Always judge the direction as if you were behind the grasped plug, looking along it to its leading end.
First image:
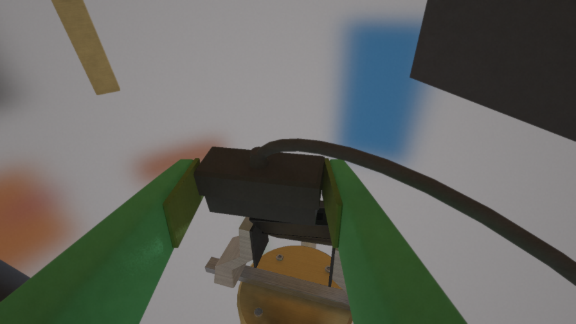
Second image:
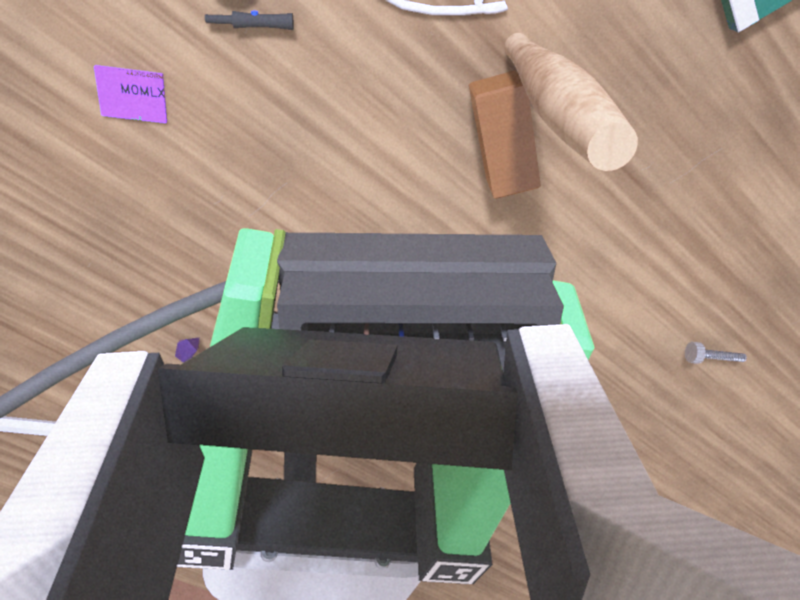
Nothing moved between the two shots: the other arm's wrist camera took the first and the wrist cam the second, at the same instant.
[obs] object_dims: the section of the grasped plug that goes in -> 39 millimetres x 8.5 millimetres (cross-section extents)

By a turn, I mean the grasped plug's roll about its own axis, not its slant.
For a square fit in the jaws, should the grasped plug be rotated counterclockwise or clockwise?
counterclockwise
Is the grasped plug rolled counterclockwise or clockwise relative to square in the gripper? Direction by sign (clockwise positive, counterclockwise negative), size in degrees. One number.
6
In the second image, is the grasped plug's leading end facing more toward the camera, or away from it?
away
